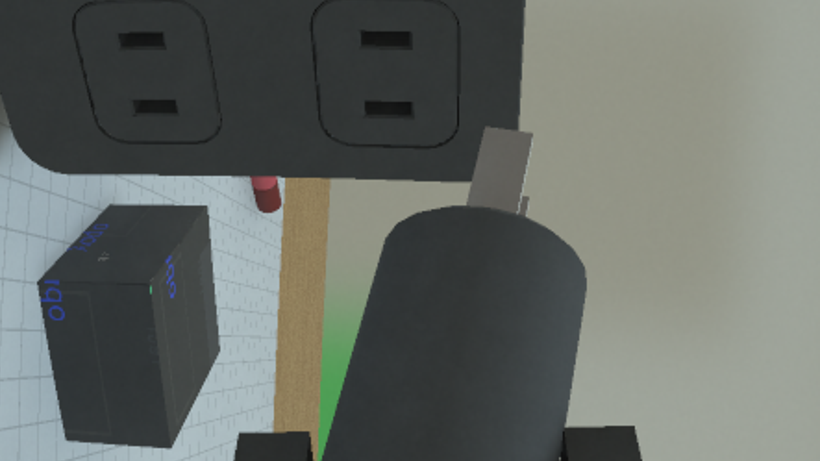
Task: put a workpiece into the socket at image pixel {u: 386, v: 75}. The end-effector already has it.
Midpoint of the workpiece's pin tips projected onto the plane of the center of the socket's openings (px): (510, 76)
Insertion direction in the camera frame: [0.06, -0.73, 0.68]

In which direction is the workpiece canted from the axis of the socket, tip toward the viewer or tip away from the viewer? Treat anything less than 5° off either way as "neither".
Toward

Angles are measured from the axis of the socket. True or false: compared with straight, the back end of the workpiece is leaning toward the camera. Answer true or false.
false
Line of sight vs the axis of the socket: 33°

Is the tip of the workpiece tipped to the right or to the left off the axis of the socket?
Right

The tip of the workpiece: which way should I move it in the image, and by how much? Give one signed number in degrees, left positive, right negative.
7°

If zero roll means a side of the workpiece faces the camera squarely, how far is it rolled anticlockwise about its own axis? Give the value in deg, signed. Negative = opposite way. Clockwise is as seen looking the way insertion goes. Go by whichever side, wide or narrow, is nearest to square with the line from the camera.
7
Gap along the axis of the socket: 22.0 mm
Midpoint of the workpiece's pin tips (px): (508, 164)

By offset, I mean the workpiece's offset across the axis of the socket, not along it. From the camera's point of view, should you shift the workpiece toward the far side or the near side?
The far side

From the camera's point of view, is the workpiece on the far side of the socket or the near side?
The near side
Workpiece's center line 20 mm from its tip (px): (482, 283)

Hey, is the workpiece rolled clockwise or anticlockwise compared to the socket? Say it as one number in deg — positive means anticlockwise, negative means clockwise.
0

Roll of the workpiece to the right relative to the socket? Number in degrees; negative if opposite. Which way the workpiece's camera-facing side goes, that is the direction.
0
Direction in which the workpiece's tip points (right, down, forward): [0.20, -0.83, 0.52]
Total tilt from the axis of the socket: 13°
